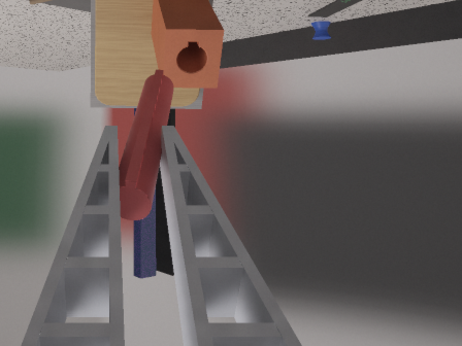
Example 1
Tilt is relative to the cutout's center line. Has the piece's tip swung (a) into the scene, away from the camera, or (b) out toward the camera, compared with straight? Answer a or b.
a

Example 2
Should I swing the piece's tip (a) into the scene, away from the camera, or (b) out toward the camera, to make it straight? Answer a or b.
b

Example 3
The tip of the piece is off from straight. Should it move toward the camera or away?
toward

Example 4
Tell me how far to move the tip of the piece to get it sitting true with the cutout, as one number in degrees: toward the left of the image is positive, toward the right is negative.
11°

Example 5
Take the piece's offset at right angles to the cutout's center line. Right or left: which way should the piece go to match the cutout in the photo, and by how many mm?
Right, 15.7 mm

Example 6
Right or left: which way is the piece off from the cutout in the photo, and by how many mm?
Left, 15.7 mm

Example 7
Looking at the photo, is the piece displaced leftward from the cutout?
Yes

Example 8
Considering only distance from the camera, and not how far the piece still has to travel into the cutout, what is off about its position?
It is too close to the camera

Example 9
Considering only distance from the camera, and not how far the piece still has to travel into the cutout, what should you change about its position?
Move it farther from the camera
